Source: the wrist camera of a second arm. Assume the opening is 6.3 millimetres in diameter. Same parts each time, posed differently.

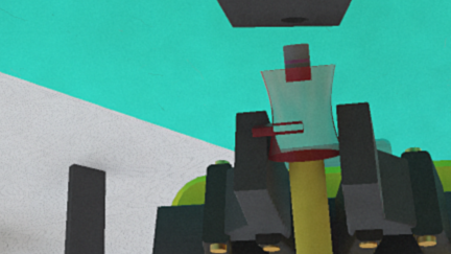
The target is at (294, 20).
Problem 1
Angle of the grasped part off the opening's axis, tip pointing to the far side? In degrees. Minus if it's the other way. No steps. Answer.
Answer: -6
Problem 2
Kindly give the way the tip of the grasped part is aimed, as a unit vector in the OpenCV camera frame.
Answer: [-0.09, -0.99, -0.04]

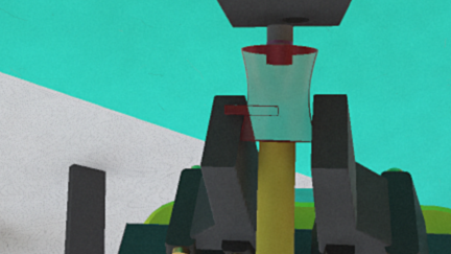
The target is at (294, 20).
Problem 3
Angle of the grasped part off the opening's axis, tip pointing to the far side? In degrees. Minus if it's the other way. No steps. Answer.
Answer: 0
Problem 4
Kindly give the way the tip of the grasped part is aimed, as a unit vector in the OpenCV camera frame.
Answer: [0.03, -1.00, 0.05]

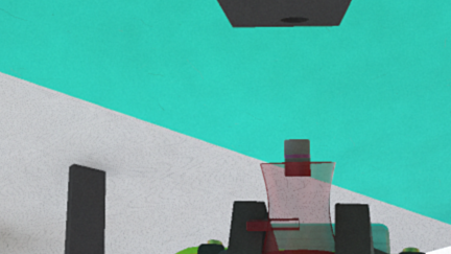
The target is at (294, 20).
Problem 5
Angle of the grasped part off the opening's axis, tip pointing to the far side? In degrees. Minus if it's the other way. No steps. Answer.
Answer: 6
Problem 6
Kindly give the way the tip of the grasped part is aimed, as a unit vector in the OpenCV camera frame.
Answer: [-0.02, -0.99, 0.16]

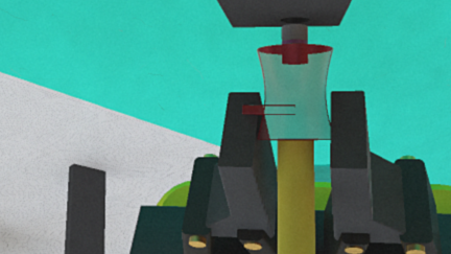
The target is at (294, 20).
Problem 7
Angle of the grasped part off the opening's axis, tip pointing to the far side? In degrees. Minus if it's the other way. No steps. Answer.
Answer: 0
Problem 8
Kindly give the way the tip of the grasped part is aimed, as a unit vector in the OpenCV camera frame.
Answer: [0.00, -1.00, 0.06]

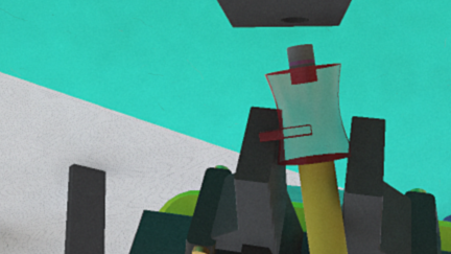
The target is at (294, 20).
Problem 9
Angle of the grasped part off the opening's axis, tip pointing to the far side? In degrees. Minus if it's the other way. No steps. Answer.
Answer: -3
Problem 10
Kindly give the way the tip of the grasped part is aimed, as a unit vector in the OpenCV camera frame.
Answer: [-0.14, -0.99, 0.02]

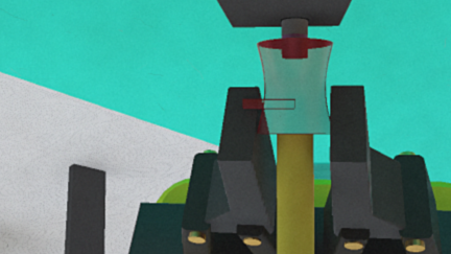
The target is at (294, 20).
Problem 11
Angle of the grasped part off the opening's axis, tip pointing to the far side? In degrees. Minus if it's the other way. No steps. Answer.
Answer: 0
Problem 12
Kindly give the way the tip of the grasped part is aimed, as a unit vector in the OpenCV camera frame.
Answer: [0.00, -1.00, 0.06]

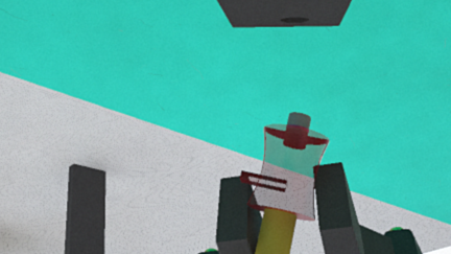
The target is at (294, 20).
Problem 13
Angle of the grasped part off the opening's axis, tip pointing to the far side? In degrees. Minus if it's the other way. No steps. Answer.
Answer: 16
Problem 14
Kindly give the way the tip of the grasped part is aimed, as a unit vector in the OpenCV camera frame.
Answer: [0.22, -0.93, 0.30]

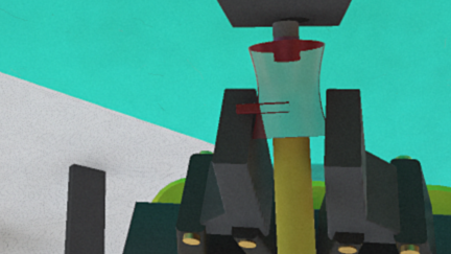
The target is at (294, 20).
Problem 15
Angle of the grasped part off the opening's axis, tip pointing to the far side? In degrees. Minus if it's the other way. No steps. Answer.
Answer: 1
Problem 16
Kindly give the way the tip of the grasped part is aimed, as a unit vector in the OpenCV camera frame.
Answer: [-0.04, -1.00, 0.07]
